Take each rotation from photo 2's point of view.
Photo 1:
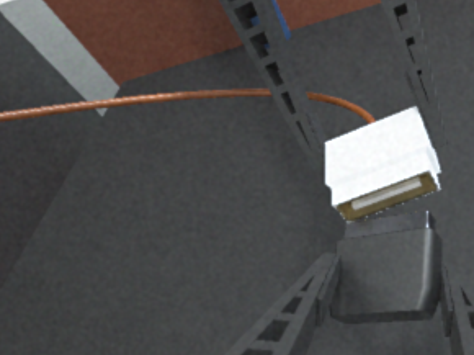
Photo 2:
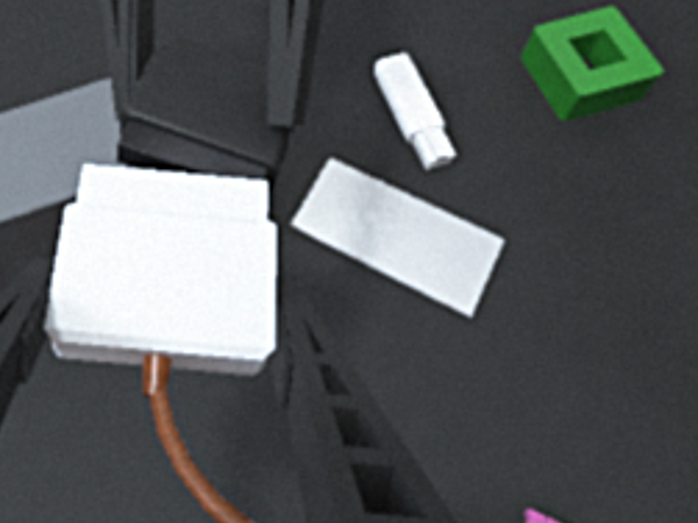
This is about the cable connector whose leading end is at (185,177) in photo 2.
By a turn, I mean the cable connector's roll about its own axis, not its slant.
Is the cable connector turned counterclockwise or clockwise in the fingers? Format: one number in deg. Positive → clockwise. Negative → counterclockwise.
+27.6
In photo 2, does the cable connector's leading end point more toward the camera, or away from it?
Toward
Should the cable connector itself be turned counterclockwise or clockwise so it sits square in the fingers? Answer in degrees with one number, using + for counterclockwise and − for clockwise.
+27.6
